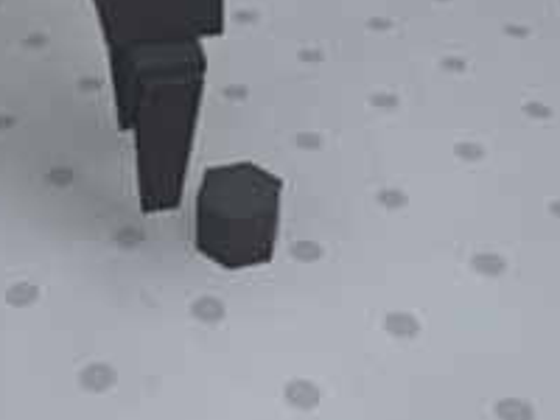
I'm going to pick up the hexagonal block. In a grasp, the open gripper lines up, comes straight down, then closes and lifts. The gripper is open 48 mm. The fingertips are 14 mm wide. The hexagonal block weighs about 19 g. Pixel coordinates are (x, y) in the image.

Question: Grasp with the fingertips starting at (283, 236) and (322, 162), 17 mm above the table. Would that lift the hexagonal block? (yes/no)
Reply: no
